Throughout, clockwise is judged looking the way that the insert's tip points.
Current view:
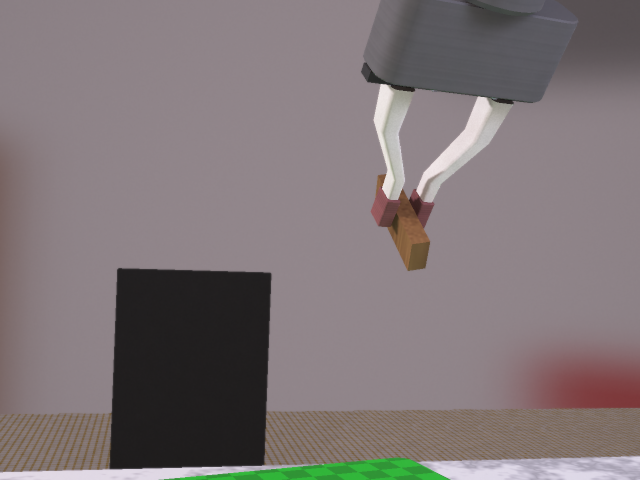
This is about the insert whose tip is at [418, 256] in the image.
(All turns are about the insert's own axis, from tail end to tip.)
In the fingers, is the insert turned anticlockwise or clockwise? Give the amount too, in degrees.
14° clockwise
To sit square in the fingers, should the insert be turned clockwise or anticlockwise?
anticlockwise
